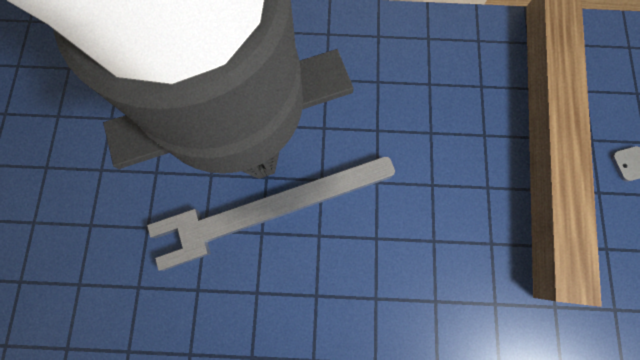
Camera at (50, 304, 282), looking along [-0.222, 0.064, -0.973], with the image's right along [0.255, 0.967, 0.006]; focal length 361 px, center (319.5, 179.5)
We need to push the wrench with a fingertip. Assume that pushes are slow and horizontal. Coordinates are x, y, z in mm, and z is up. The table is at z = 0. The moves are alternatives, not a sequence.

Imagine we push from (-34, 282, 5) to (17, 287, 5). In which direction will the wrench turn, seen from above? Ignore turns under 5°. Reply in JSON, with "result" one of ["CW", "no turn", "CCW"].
{"result": "CW"}

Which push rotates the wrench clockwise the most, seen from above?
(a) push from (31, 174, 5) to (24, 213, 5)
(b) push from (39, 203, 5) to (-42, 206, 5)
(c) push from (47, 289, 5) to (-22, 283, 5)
(b)
